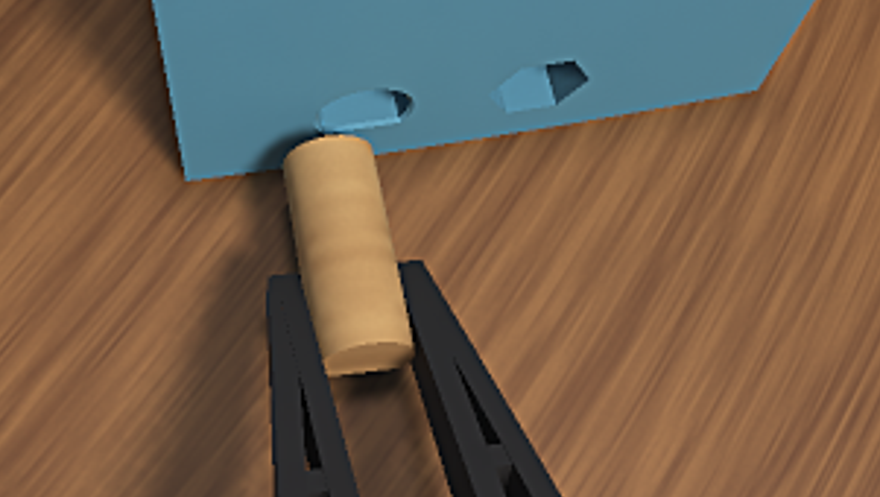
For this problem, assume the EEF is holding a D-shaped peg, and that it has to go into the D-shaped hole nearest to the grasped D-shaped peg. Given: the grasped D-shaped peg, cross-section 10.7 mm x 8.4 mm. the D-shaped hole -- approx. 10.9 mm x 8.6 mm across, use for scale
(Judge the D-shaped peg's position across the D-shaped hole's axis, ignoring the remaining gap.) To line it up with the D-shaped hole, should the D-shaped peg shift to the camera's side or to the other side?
the camera's side

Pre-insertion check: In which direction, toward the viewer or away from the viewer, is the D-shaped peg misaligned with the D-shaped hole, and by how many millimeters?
Away from the viewer, 1.8 mm

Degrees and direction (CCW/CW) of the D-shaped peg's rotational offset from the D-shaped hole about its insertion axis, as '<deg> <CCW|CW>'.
6.5 CW

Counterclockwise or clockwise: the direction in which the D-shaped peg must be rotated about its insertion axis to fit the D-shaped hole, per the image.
counterclockwise

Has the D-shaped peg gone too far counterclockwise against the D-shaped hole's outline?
No

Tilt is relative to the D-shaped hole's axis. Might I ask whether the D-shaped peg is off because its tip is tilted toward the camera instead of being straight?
No

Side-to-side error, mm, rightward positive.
-5.1 mm

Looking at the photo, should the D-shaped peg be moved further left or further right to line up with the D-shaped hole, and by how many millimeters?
Further right, 5.1 mm
